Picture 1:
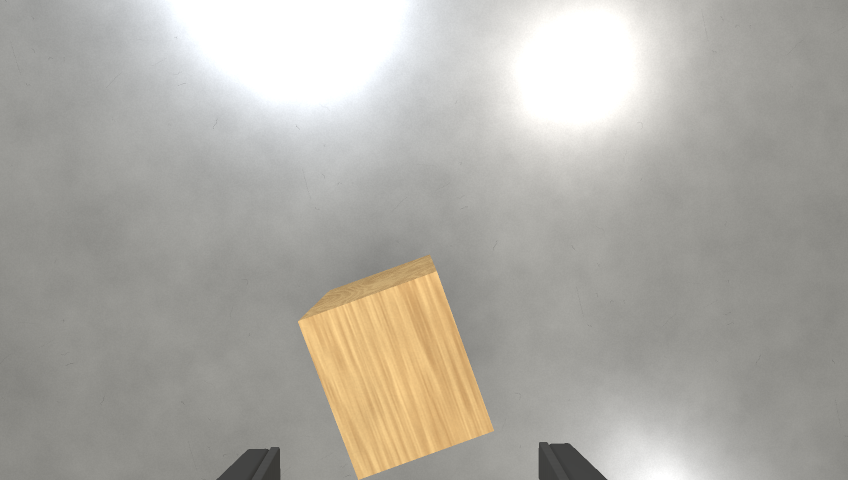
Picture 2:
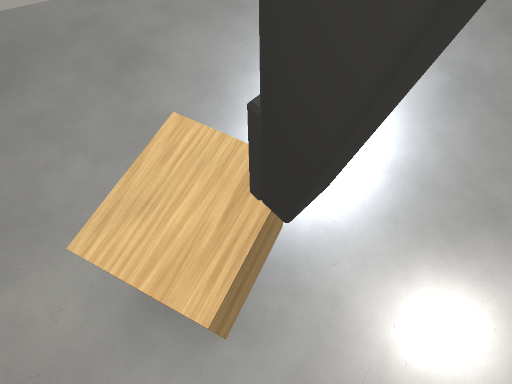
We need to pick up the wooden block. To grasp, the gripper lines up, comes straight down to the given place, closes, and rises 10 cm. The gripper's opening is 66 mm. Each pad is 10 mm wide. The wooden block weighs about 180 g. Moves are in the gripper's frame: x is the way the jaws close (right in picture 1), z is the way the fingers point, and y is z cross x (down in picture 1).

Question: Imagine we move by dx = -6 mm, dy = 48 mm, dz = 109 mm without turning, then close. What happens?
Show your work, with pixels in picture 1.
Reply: Open fingertips: [331, 442] and [466, 439]
Their height above the table: 35 mm
Way in: clear.
The fingers overlap it by 39 mm from their tips.
They only catch its edge, so the first finger pushes it aside.
Answer: A finger catches its edge, and pushes it aside.
